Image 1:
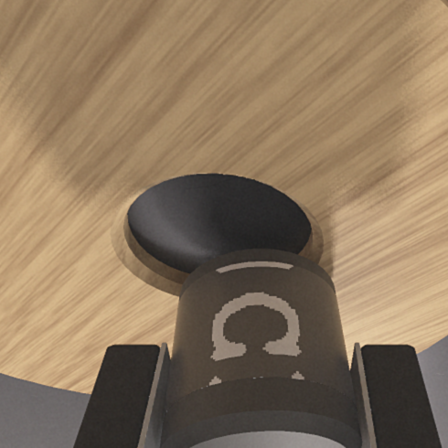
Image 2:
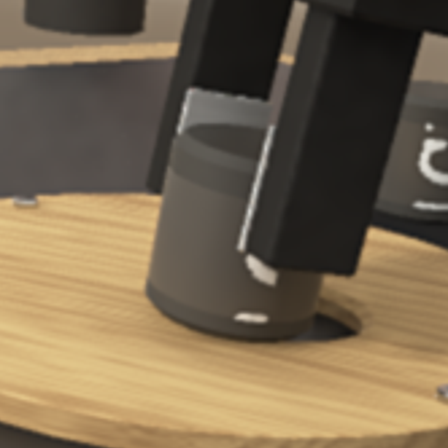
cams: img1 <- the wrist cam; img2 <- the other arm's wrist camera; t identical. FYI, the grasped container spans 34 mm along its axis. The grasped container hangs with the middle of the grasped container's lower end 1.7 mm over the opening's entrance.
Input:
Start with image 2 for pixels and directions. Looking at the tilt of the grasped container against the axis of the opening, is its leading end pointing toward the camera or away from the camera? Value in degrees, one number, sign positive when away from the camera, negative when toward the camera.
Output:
0.1
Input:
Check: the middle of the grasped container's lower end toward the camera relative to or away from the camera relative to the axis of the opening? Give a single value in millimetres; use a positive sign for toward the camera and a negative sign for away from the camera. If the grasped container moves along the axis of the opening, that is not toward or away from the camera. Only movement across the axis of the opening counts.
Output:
13.1
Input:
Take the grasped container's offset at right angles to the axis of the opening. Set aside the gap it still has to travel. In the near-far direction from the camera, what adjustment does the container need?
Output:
Move it farther from the camera.
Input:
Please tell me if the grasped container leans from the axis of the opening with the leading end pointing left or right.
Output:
left
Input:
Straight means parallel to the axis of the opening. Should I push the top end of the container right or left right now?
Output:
Left
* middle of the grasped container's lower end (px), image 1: (258, 293)
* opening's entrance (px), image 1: (218, 248)
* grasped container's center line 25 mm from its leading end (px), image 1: (261, 410)
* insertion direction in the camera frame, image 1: [-0.01, -0.71, 0.70]
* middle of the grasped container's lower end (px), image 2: (226, 313)
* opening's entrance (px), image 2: (270, 305)
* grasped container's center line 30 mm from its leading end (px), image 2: (258, 165)
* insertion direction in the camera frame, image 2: [-0.08, 0.94, 0.32]
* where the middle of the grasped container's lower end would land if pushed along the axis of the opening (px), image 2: (225, 321)
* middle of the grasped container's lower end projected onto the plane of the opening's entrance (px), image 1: (258, 286)
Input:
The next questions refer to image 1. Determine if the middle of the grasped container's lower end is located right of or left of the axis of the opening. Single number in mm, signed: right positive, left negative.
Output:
8.7
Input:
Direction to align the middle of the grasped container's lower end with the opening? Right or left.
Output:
left
